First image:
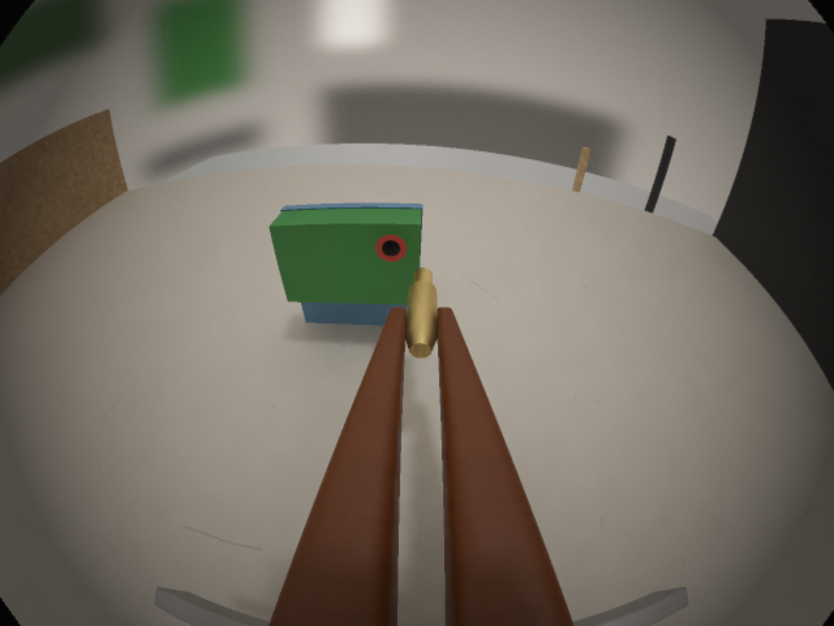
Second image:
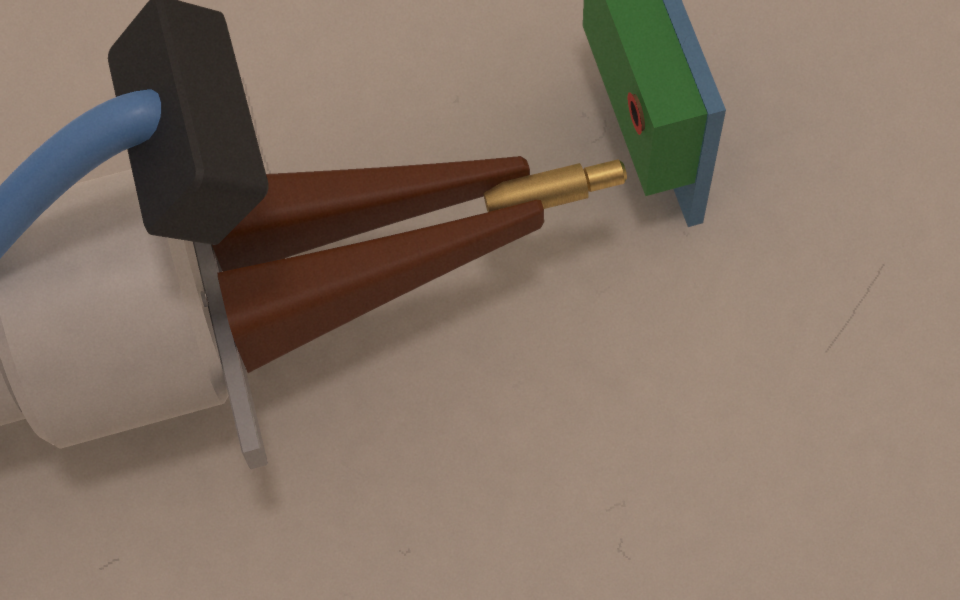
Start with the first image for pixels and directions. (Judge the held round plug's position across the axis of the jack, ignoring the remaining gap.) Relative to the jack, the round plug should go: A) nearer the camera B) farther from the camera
A

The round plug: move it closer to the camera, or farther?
Closer

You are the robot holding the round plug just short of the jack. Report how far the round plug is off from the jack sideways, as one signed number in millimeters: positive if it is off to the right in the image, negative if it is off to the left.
+15.7 mm

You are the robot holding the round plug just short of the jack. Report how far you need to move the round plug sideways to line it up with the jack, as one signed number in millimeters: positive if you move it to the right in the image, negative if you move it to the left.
-15.7 mm
